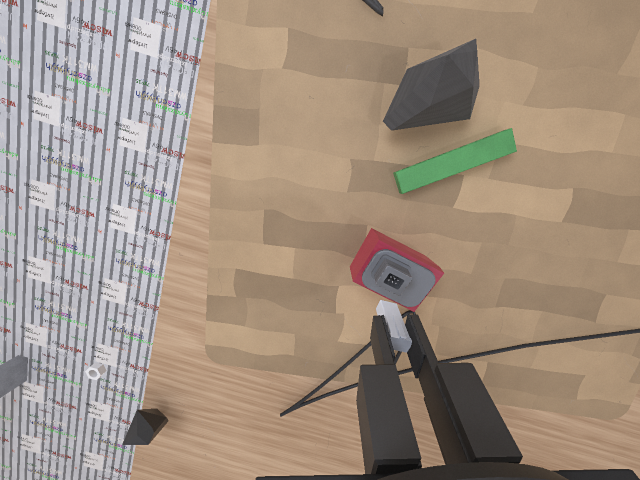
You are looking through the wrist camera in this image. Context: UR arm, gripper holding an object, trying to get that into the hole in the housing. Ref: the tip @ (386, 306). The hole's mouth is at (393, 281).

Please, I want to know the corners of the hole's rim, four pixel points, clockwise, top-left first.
(389, 272), (405, 280), (398, 290), (382, 282)
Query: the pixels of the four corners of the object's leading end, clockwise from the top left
(380, 299), (397, 303), (391, 312), (375, 309)
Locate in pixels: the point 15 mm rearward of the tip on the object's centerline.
(392, 325)
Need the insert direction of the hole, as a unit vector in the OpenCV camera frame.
[0.10, -0.34, 0.93]
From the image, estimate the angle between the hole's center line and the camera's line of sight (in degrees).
30°
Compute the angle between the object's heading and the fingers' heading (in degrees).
5°
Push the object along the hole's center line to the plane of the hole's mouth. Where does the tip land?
(382, 292)
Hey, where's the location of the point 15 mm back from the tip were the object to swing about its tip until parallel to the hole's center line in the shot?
(390, 322)
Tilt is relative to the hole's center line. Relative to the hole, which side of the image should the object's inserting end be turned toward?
Right
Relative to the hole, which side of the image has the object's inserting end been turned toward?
Left
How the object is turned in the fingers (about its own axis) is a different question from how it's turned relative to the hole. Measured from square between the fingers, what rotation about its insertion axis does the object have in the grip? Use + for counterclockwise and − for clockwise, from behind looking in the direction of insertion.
-18°
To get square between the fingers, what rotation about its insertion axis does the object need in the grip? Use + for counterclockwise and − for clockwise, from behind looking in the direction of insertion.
18°
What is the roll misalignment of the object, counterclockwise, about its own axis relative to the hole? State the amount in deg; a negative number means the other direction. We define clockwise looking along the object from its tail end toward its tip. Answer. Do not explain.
9
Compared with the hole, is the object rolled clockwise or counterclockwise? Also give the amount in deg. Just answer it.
counterclockwise, 9°
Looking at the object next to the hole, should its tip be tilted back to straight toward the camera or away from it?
Its tip should be tilted back away from the camera.
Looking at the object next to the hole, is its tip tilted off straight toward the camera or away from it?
Its tip is tilted off toward the camera.
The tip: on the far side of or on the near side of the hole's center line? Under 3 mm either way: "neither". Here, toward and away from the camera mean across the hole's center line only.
far side
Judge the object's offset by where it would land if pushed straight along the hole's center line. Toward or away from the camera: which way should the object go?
Toward the camera
